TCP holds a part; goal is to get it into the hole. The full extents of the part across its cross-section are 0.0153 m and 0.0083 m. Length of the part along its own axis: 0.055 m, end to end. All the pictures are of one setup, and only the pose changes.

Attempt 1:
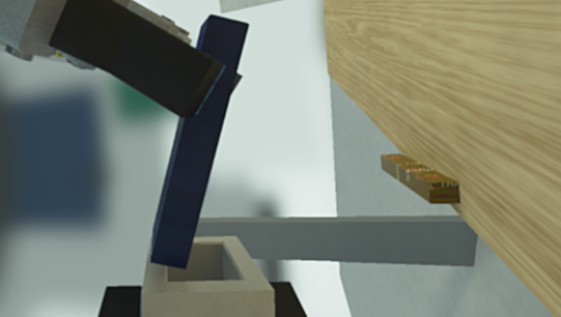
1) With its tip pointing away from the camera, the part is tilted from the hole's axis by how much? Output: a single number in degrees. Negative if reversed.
11
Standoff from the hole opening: 3 mm

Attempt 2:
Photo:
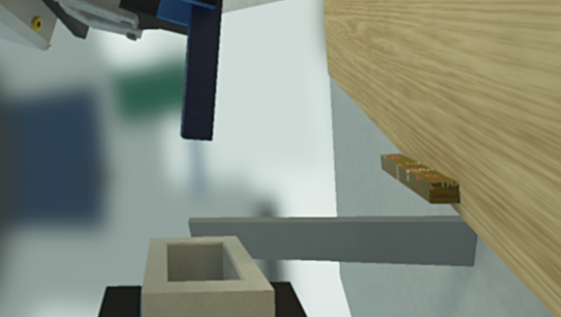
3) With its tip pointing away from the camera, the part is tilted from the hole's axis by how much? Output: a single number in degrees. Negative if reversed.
2
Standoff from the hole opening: 30 mm

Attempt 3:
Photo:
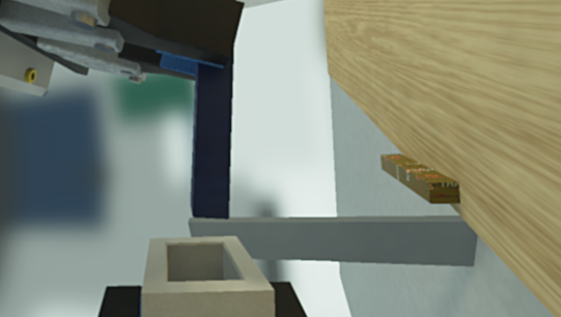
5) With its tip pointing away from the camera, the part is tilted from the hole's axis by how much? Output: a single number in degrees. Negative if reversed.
-2
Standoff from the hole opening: 11 mm

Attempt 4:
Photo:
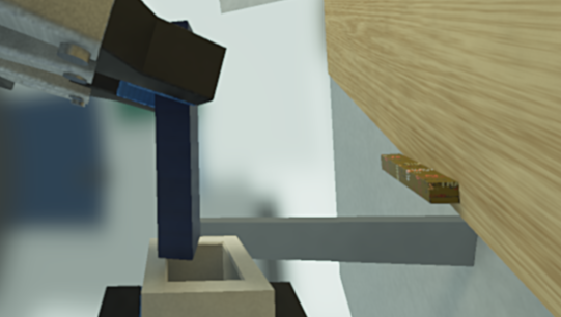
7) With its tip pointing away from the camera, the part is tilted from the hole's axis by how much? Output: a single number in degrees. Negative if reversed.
2
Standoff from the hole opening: 2 mm

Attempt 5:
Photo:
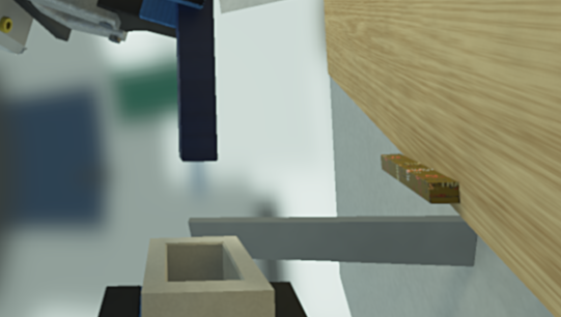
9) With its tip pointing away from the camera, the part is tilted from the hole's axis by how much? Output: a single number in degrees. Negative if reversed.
0
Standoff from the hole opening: 24 mm

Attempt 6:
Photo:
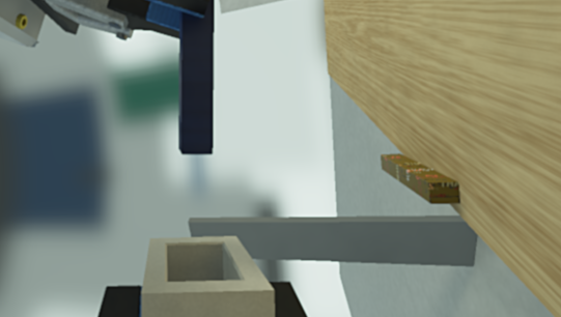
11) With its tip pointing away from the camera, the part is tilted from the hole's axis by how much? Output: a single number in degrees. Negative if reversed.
2
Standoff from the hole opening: 26 mm

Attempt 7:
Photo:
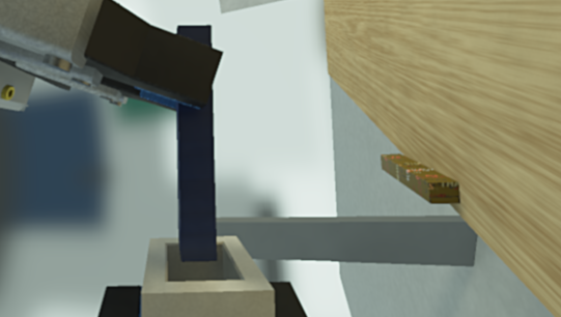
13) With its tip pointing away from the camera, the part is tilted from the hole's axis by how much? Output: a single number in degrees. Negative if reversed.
0
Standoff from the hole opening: 1 mm

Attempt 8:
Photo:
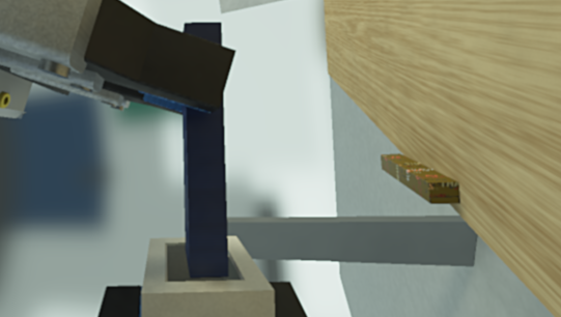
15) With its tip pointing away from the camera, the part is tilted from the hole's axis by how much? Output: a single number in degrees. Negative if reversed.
0
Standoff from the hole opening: 0 mm
